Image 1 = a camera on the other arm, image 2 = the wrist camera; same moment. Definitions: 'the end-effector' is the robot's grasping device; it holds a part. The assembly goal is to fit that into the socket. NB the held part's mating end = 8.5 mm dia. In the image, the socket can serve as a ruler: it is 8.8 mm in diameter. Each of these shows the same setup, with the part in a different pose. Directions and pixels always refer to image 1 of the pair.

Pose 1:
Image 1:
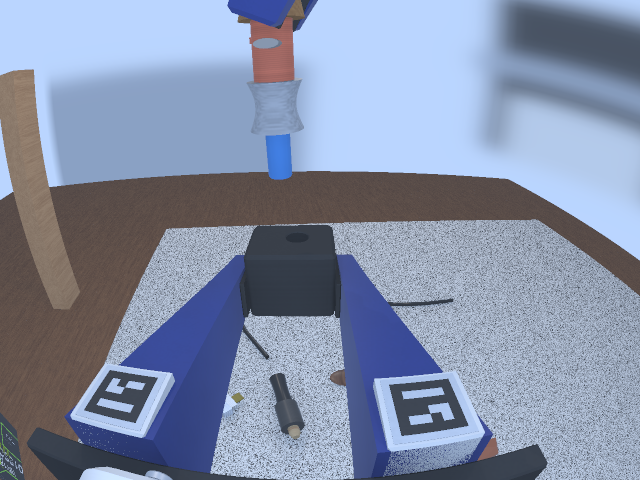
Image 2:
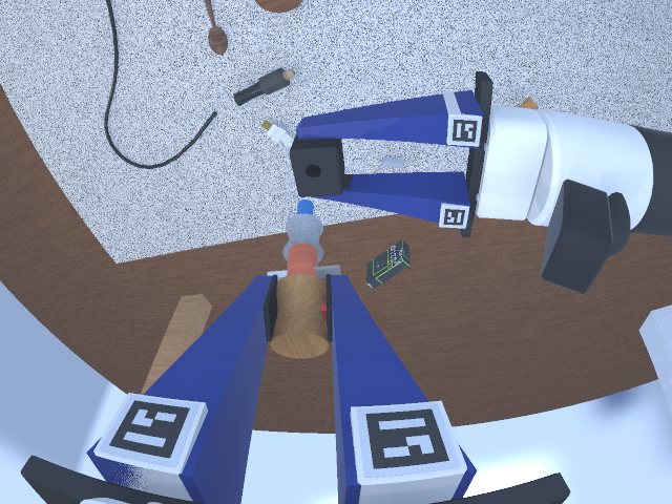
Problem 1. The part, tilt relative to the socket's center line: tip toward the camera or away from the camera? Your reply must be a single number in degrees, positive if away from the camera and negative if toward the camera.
6
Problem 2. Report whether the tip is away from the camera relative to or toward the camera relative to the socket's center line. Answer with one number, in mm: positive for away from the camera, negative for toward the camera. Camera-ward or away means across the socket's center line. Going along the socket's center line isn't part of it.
2.3
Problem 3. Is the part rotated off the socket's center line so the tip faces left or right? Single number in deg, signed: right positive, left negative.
2
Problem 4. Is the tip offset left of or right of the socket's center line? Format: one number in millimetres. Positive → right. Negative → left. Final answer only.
-5.3

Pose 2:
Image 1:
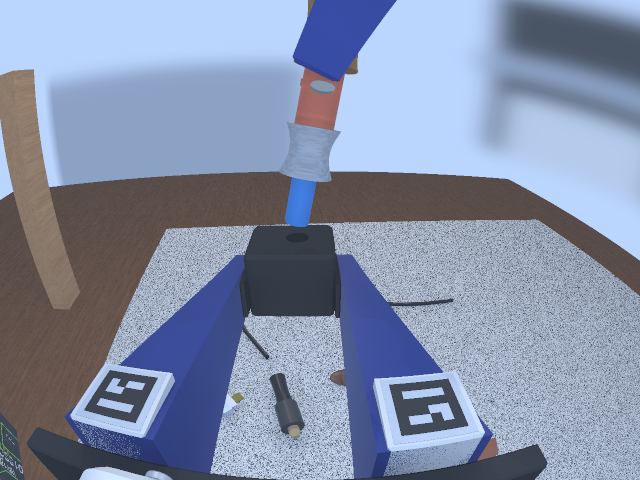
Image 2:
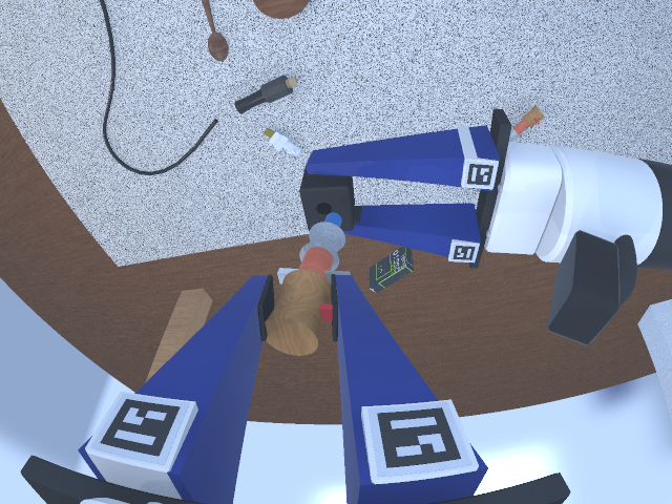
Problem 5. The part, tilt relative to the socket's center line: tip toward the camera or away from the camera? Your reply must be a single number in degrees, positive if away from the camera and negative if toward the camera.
-5
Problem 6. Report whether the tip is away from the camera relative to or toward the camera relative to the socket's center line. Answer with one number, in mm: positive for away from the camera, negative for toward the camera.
-6.3
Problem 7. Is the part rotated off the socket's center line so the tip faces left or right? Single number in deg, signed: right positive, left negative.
-11
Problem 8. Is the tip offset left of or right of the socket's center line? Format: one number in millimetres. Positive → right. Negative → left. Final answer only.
-0.1

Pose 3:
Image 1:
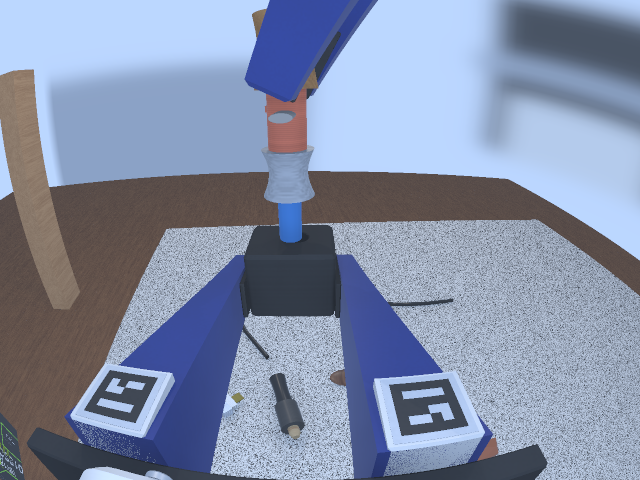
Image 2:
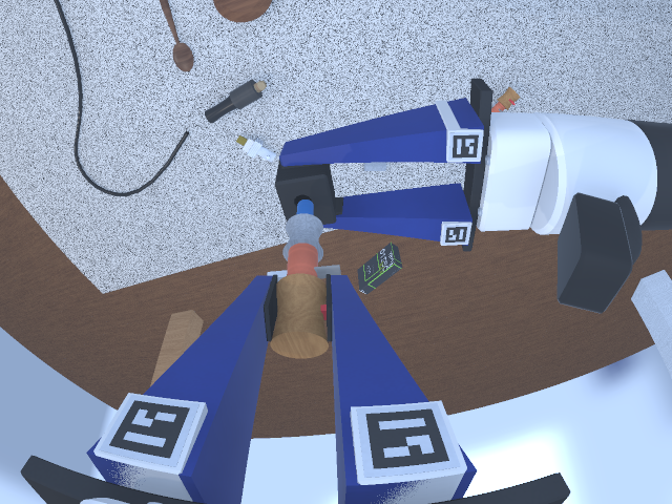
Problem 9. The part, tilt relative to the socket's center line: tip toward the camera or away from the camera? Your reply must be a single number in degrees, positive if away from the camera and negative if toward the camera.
0
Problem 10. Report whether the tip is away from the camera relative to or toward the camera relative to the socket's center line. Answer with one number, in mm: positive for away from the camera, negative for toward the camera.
-0.8
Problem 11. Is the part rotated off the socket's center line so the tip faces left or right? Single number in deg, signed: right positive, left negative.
0
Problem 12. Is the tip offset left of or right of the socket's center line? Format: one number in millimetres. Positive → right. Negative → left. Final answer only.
-2.4

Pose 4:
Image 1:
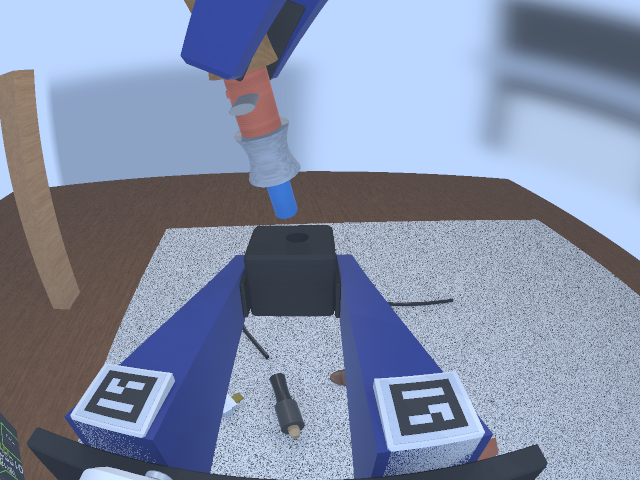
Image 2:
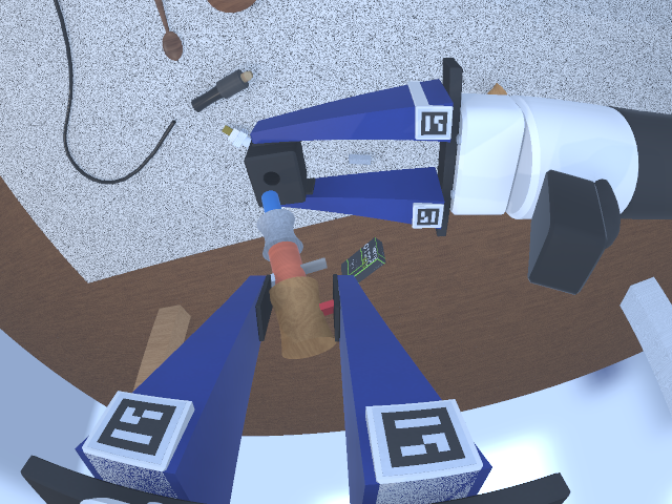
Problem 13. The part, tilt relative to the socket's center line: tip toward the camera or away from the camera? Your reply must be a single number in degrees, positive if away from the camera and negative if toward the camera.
13
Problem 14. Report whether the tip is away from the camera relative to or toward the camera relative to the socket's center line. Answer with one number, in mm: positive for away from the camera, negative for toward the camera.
1.1
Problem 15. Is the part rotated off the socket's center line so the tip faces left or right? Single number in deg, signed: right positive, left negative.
12
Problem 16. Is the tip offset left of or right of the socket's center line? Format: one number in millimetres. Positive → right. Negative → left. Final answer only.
-3.6

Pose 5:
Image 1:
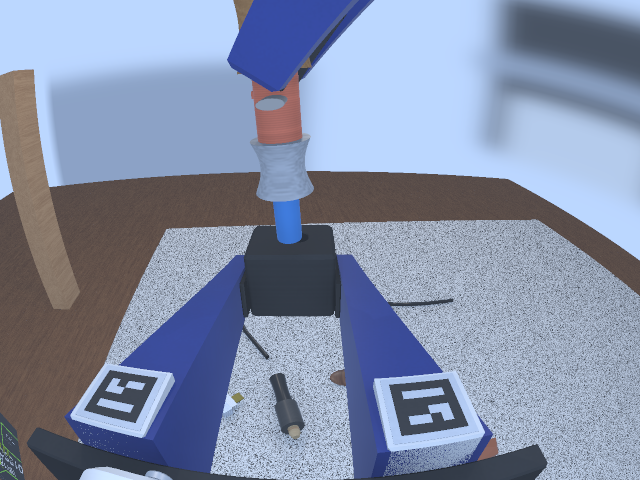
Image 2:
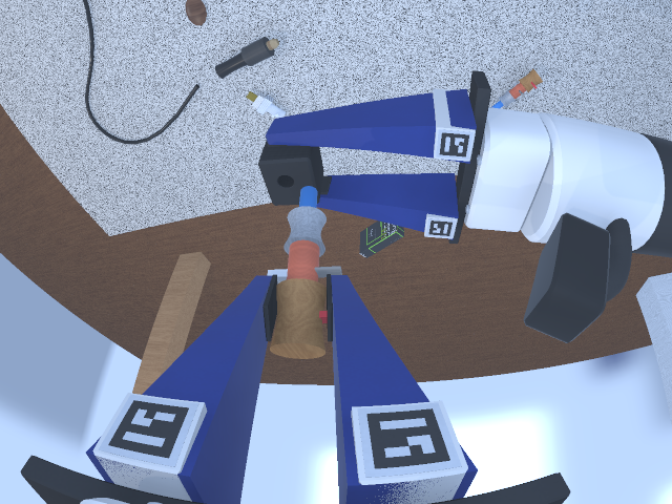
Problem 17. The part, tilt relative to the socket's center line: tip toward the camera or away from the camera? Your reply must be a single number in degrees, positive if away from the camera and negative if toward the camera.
3
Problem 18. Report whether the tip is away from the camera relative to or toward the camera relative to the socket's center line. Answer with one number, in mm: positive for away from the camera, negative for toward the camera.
-12.6
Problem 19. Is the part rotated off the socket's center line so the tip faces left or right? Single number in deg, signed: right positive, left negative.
3
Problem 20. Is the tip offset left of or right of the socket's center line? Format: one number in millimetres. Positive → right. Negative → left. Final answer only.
-2.7
